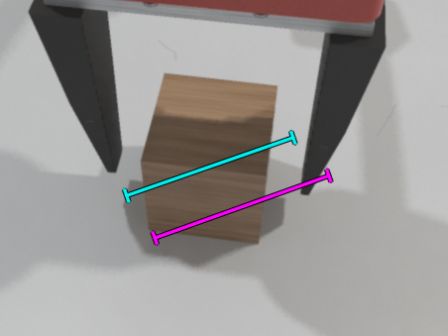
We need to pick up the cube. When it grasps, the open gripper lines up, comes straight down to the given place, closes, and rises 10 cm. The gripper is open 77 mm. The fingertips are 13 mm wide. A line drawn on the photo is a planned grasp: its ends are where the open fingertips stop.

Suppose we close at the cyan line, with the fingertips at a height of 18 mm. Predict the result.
It's held firmly, and lifts cleanly.
